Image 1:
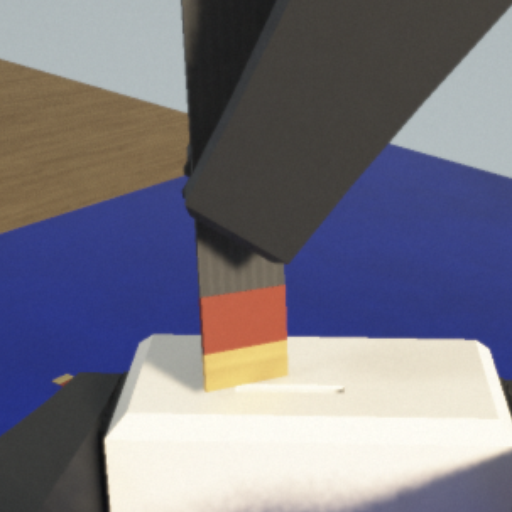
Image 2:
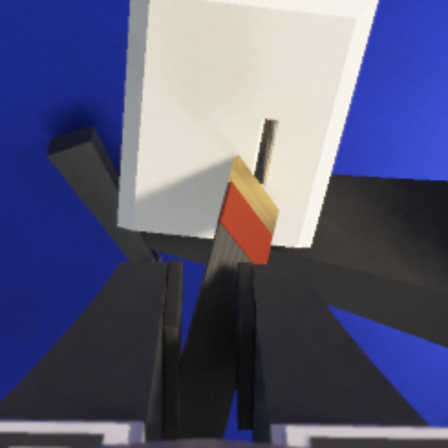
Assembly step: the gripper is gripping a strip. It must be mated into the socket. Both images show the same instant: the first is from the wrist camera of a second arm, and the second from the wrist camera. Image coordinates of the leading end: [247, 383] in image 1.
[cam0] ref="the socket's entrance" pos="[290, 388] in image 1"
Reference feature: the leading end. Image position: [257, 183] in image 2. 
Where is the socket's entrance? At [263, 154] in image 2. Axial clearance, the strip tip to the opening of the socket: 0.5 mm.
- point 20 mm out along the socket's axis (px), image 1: [291, 205]
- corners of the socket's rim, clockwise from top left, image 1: [239, 385], [341, 386], [342, 391], [238, 390]
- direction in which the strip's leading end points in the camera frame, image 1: [0.02, 0.94, 0.34]
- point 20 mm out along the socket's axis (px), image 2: [258, 294]
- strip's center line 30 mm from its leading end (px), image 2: [203, 397]
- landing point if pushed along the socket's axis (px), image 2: [257, 180]
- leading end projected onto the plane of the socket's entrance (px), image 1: [247, 387]
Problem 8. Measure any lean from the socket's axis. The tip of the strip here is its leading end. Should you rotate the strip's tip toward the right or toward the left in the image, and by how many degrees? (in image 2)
Toward the left, 9°
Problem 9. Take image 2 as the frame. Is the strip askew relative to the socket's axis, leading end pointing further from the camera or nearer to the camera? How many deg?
nearer, 1°
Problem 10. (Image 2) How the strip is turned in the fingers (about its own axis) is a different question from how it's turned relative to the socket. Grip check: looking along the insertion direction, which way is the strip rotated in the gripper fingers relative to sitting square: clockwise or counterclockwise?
Counterclockwise
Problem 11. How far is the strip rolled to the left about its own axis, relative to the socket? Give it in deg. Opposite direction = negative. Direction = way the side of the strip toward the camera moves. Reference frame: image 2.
36
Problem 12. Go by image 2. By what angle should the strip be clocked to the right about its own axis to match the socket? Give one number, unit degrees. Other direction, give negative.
36
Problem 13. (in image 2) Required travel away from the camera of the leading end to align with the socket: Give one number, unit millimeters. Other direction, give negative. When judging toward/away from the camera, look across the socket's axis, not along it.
-4.6
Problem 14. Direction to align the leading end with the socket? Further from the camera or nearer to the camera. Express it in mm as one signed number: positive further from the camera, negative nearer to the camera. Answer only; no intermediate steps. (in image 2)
-4.6
